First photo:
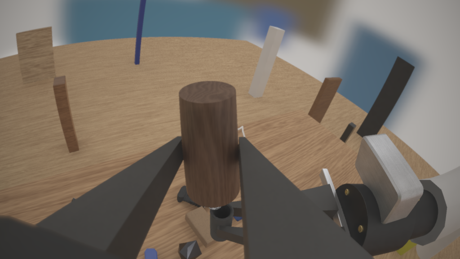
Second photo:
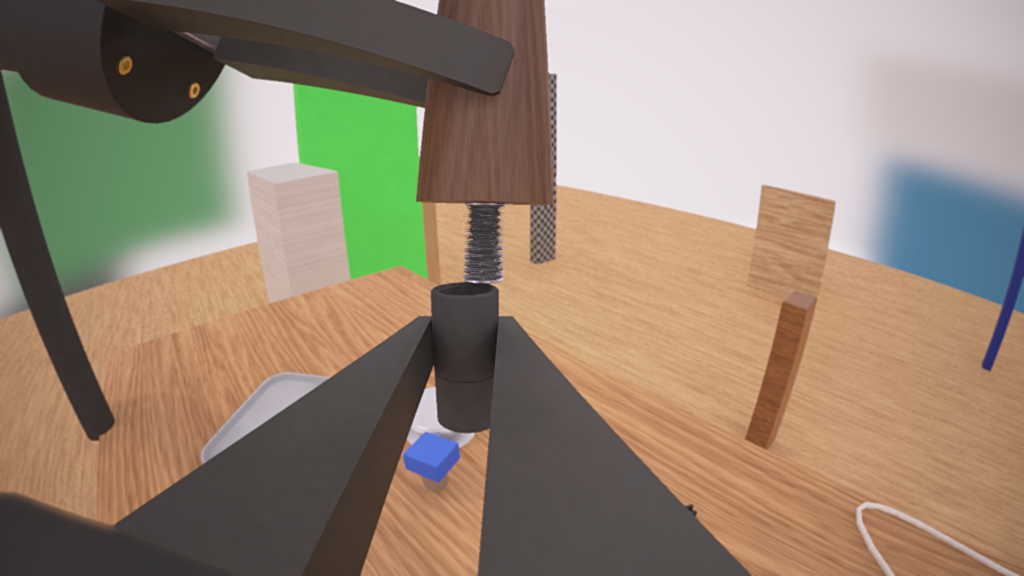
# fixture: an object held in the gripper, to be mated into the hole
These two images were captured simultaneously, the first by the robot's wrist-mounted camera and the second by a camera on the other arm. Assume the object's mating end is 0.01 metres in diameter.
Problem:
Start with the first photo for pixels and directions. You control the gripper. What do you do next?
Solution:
Swing the object's back end 4° right, pivoting on its tip. Shift the object 4.9 mm right and 4.2 mm closer to the camera. Then push it straight in.
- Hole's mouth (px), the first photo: (221, 210)
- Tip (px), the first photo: (214, 204)
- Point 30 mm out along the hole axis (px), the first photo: (223, 180)
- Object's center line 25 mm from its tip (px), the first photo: (212, 178)
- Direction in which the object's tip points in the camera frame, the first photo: [0.00, 0.84, 0.55]
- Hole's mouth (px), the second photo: (464, 288)
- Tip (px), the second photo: (483, 280)
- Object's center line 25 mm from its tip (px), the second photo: (485, 174)
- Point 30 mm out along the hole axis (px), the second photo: (462, 154)
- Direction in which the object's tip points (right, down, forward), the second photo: [-0.03, 0.99, 0.15]
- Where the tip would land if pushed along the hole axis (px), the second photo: (483, 283)
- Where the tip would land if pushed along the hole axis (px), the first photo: (214, 204)
